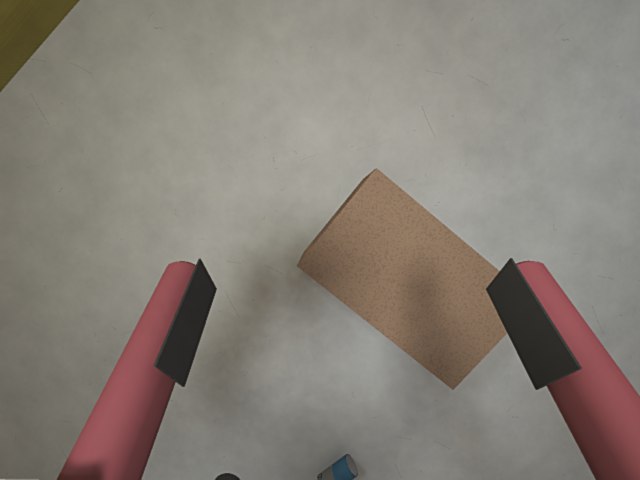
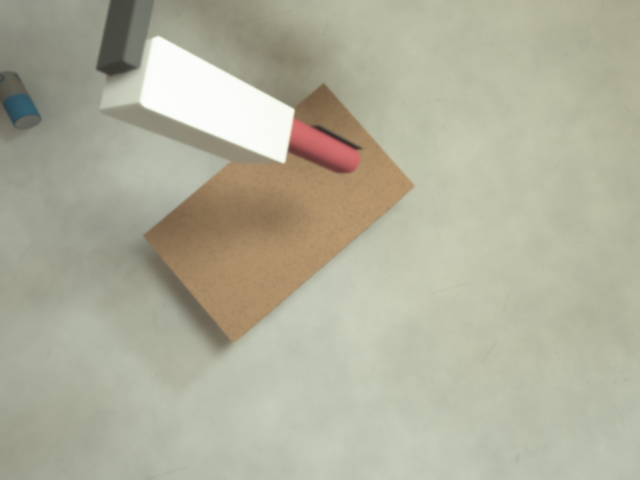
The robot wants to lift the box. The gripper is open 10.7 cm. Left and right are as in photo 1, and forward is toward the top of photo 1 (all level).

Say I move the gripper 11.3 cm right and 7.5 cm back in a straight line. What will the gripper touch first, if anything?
Nothing
